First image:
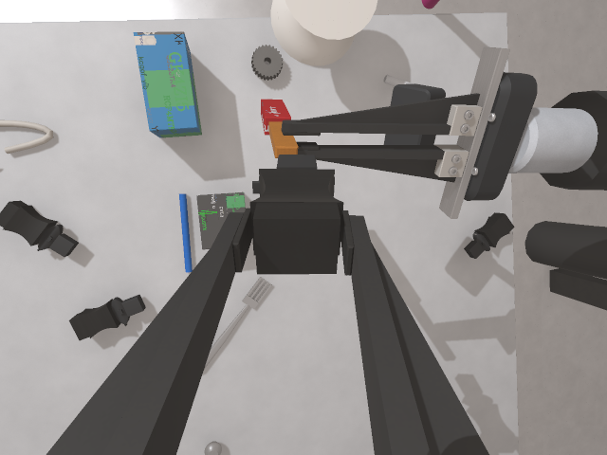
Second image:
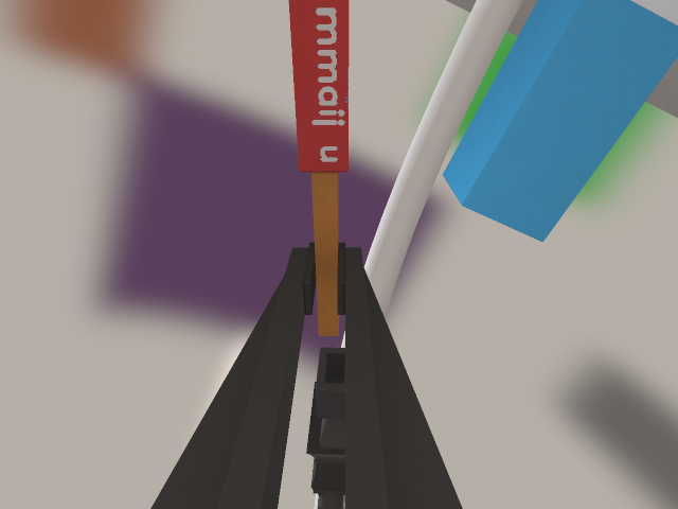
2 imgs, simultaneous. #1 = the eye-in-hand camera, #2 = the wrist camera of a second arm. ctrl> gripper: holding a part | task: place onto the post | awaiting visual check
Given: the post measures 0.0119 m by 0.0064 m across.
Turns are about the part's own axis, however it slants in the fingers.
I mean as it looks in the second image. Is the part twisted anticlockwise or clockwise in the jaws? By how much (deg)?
0.0 deg
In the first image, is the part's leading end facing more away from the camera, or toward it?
away
